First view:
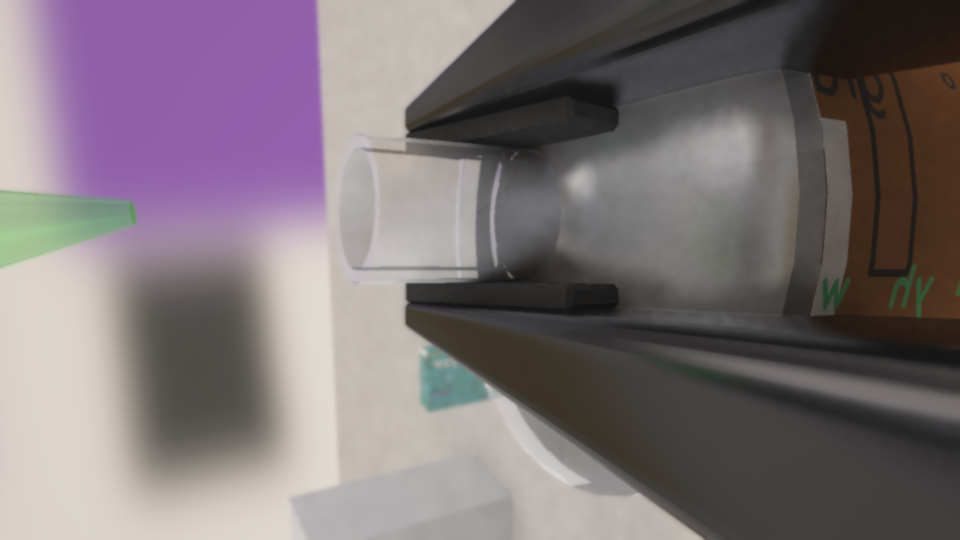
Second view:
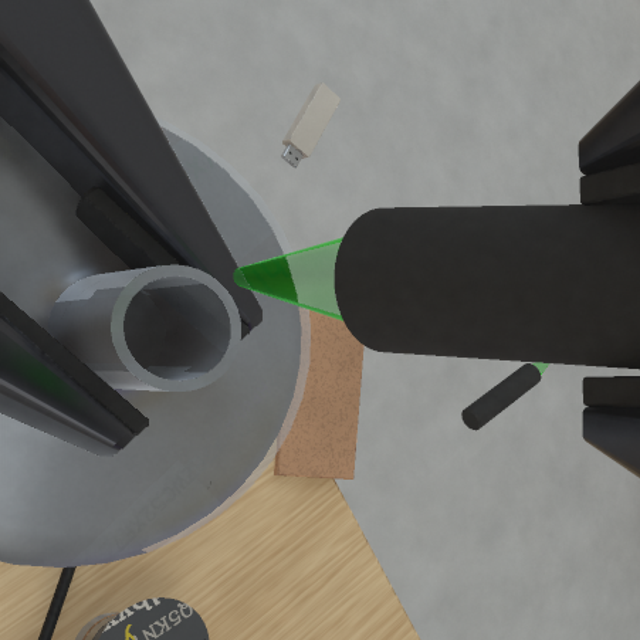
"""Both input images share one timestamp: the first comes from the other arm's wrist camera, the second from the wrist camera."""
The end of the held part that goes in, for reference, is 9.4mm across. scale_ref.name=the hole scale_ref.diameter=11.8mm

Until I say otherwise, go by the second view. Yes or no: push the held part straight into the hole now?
No. Tilt the held part's rear end 5° up in the image and 14° closer to the camera, pivoting on its tip. Shift the held part 4.9 mm down in the image and 1.8 mm farther from the camera. Then guide it straight in.
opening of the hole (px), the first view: (355, 209)
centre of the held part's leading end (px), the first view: (133, 212)
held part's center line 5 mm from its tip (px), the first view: (62, 220)
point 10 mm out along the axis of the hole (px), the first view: (248, 204)
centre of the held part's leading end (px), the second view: (241, 276)
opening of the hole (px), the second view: (179, 328)
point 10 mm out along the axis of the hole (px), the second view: (220, 326)
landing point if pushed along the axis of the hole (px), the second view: (157, 285)
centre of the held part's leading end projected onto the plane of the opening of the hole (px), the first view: (371, 220)
